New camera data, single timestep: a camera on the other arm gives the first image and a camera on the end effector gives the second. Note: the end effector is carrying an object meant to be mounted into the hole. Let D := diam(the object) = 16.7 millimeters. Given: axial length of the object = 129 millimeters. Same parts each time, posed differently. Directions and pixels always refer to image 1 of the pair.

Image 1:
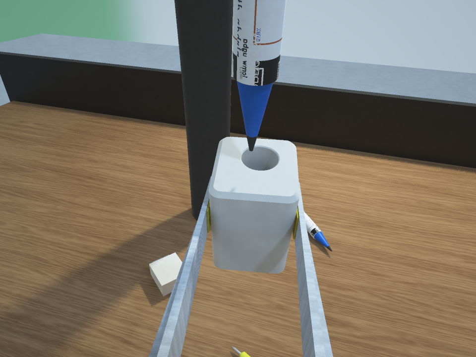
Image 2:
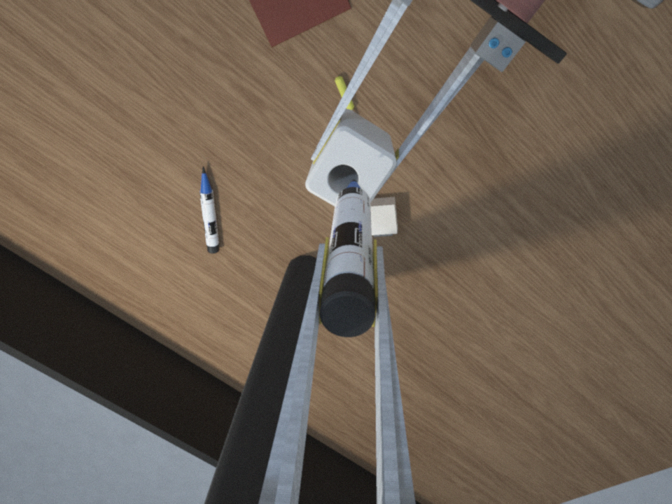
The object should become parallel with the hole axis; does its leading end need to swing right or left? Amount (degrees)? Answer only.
0.0°

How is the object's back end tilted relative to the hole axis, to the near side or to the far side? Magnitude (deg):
0.0°
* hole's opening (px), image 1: (259, 157)
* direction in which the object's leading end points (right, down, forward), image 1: [-0.02, 0.73, 0.68]
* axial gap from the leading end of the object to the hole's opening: 7.9 mm

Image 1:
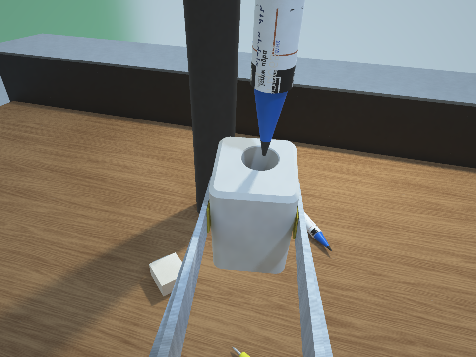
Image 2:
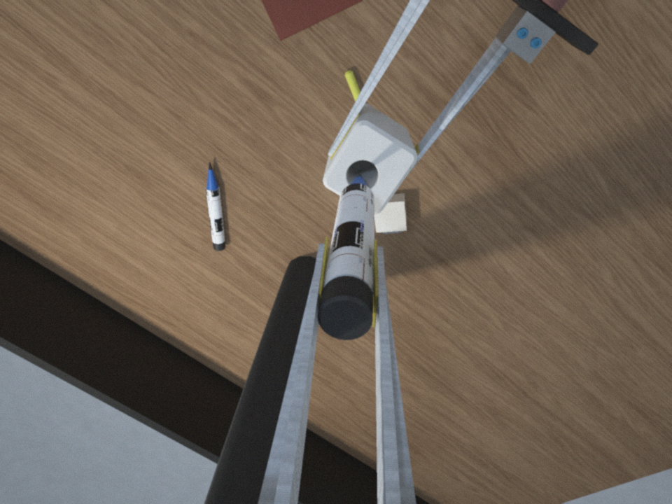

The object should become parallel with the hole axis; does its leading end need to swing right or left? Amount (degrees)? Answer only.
0.5° right

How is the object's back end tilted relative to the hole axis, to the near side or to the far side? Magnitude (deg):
2.1° to the far side
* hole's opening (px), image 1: (259, 157)
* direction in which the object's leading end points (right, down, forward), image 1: [-0.03, 0.76, 0.65]
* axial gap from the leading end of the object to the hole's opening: 1.7 mm

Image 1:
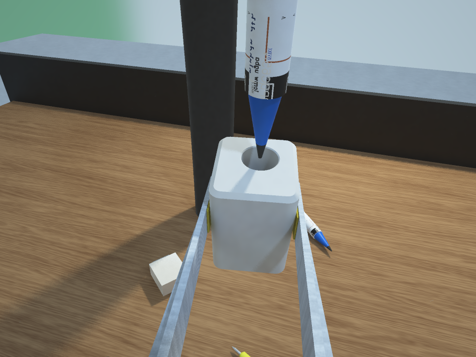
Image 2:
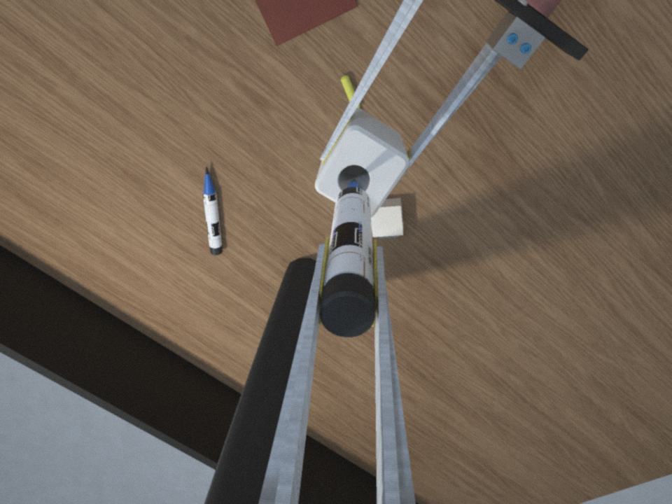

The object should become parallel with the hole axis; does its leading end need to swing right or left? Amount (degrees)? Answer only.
0.1° left

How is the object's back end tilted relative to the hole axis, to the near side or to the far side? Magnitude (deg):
0.0°
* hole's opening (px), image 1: (259, 157)
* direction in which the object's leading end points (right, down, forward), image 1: [-0.02, 0.73, 0.68]
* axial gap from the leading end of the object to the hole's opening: 0.2 mm

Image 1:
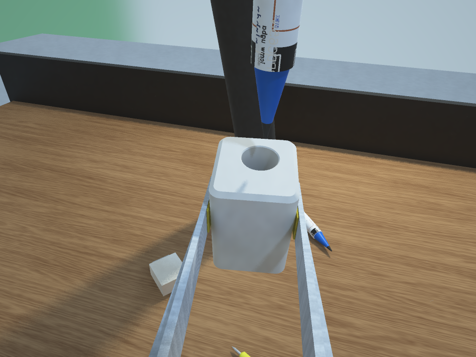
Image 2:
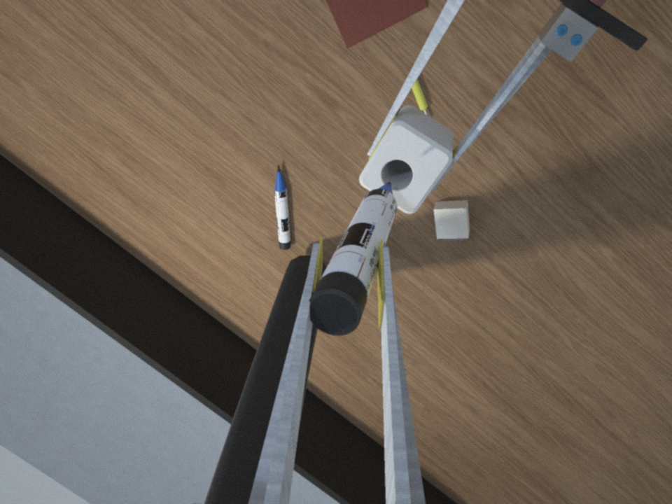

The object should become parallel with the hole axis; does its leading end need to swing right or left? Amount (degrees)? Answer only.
0.0°

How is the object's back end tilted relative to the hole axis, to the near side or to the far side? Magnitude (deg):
0.0°
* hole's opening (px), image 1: (259, 157)
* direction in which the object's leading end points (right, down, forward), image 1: [-0.02, 0.73, 0.68]
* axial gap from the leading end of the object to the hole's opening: 9.6 mm

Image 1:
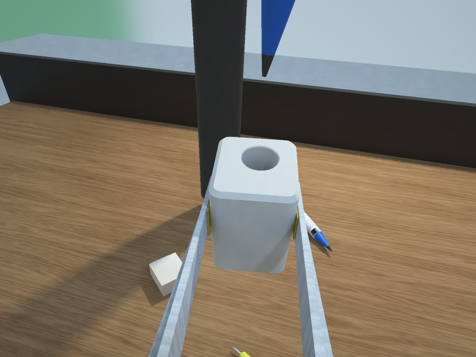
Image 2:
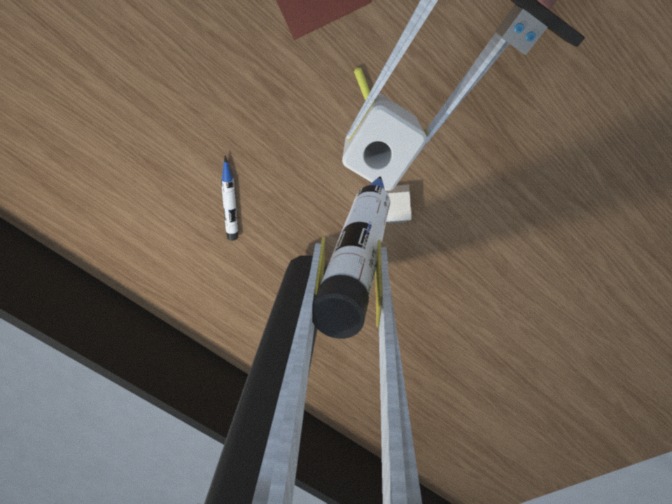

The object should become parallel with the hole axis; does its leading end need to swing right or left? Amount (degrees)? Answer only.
5.8° right

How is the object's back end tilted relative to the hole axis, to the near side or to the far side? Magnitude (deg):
5.3° to the far side
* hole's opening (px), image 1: (259, 157)
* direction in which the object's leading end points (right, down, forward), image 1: [-0.13, 0.78, 0.61]
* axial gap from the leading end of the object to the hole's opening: 39.6 mm
